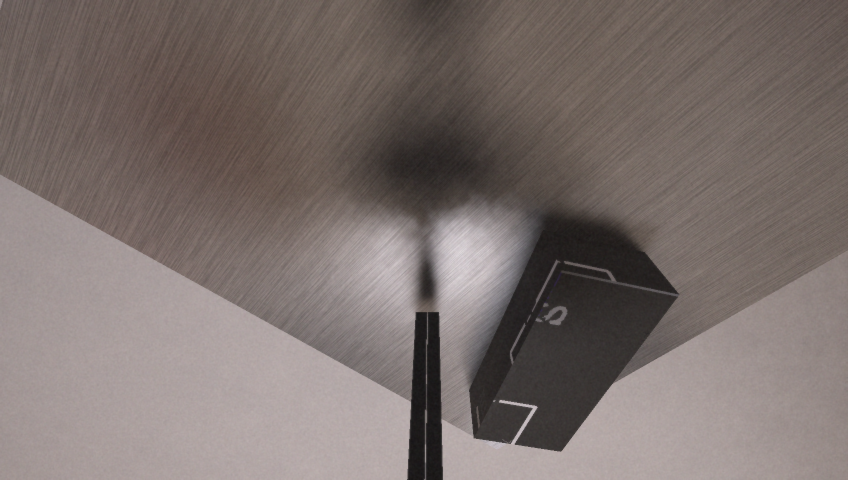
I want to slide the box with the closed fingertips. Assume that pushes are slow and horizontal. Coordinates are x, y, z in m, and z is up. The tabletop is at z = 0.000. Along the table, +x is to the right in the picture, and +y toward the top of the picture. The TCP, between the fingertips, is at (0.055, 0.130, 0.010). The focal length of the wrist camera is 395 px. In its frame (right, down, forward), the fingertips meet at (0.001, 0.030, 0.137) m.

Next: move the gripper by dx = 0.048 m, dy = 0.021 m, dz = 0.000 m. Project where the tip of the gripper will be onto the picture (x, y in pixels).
(579, 279)

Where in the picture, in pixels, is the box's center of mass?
(552, 351)

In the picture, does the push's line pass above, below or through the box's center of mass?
Above it

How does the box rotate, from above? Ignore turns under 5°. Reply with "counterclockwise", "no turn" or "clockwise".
clockwise

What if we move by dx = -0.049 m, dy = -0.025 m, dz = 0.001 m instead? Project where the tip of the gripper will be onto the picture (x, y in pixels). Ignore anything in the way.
(299, 373)

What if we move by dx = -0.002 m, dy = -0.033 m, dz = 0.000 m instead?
(420, 387)

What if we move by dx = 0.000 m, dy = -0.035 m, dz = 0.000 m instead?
(426, 389)

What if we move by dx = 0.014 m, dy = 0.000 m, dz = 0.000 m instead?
(466, 326)

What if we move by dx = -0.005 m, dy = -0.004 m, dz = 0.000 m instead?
(412, 333)
